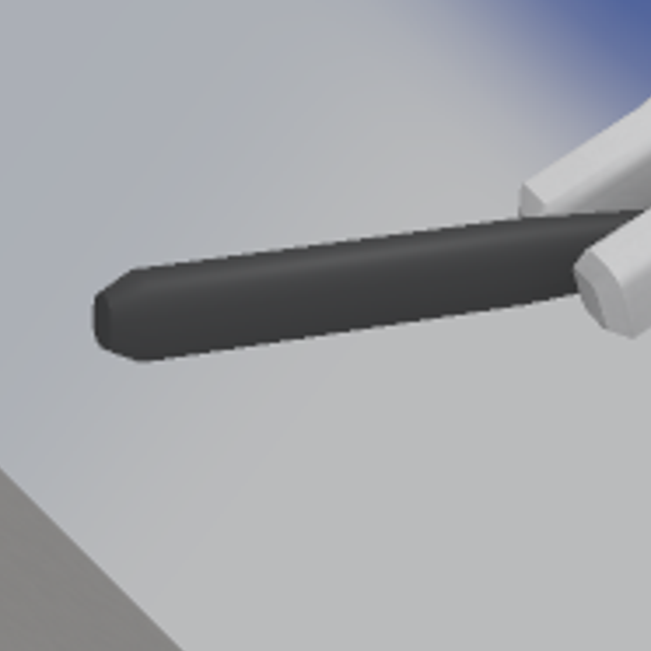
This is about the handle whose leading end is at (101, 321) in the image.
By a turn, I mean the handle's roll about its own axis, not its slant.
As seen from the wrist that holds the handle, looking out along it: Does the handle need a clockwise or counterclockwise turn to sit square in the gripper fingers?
Counterclockwise
